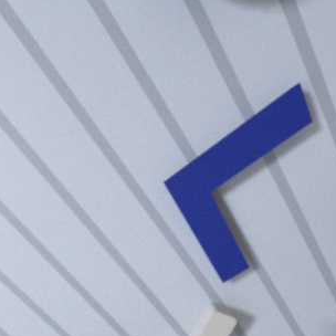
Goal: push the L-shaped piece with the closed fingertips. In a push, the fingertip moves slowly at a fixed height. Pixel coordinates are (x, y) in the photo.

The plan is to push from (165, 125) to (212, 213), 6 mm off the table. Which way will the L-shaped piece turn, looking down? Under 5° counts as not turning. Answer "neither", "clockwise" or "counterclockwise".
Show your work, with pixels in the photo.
In the photo, it goes mostly down.
The center of mass is at (225, 191).
The push's line passes left of the center of mass.
Pushing down, left of the center of mass, turns it counterclockwise.
Answer: counterclockwise
